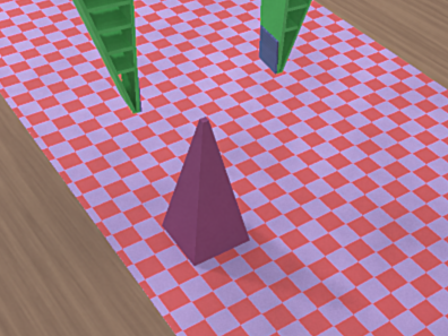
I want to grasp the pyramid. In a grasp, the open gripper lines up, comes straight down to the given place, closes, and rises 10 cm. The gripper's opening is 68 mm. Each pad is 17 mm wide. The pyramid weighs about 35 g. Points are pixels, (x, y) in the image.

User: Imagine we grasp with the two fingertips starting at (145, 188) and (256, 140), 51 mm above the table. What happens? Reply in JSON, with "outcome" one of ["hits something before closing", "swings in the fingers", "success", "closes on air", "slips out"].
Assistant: {"outcome": "success"}
